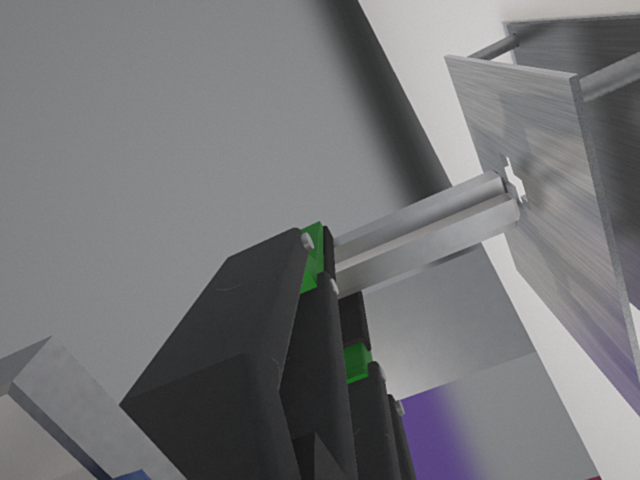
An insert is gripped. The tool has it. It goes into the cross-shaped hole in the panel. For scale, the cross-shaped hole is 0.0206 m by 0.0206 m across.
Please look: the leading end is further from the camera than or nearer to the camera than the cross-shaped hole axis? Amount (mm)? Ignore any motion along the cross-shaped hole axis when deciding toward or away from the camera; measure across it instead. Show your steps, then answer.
Leading end at [507, 197], cross-shaped hole at [512, 181]
Gap along the axis ≈ 3.6 mm
Pushed straight in, it lands at [518, 192]
Its miss has a component of 0.7 px nearer to the camera
Scale that way ≈ 0.77 px/mm
Offset = 0.7 / 0.77 = 0.9 mm
Answer: 0.9 mm nearer
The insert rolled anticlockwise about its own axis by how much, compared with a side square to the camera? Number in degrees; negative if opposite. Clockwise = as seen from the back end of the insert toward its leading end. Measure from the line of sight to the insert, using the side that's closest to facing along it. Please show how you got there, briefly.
Across its leading end, its midline runs from [500, 174] to [514, 218]
Square to the camera, that would run from [496, 173] to [518, 221]
So it's rolled about 27° clockwise
Answer: -27
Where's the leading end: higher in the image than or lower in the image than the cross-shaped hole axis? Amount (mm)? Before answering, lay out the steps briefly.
Leading end at [507, 197], cross-shaped hole at [512, 181]
Gap along the axis ≈ 3.6 mm
Pushed straight in, it lands at [518, 192]
Its miss has a component of 12.5 px toward the bottom of the picture
Scale that way ≈ 2.95 px/mm
Offset = 12.5 / 2.95 = 4.2 mm
Answer: 4.2 mm lower
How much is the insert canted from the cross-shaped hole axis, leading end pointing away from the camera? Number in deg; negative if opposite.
-1
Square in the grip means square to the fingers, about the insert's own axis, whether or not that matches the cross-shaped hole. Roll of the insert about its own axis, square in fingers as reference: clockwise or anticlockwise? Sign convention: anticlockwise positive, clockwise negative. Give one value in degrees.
0
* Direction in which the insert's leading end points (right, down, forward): [0.90, -0.39, -0.20]
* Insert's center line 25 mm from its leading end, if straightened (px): [437, 226]
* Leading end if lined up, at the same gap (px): [501, 186]
